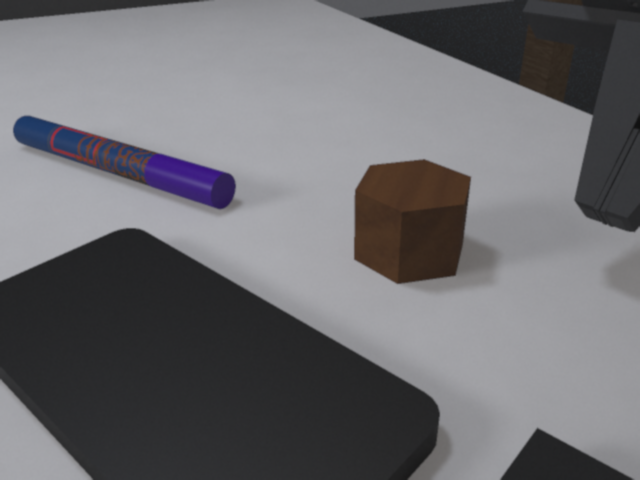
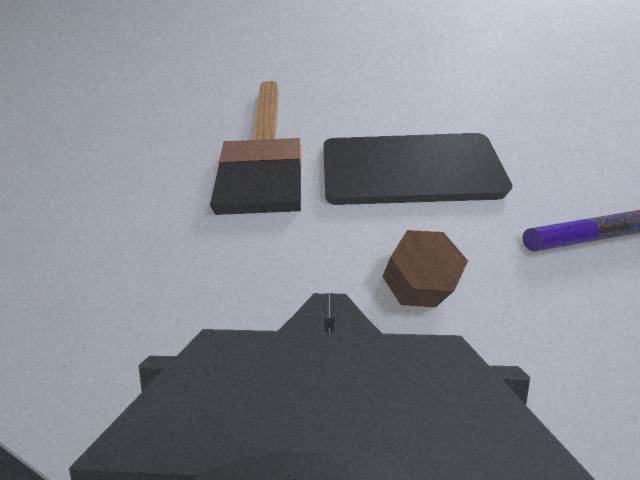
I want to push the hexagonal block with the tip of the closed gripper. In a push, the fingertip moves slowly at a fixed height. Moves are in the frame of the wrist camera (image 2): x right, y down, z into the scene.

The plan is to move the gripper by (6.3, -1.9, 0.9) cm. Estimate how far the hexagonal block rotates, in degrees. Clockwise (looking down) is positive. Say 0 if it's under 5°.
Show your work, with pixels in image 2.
The push goes from (329, 307) to (438, 270).
In image 2, it goes mostly right.
The center of mass is at (421, 269). Projected to the push's height, it's at (426, 261).
The push's line passes below the center of mass.
Pushing right, below the center of mass, turns it counterclockwise.
Answer: -41

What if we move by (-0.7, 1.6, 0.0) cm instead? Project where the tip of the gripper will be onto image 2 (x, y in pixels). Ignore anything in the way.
(317, 336)

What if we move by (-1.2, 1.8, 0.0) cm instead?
(308, 340)
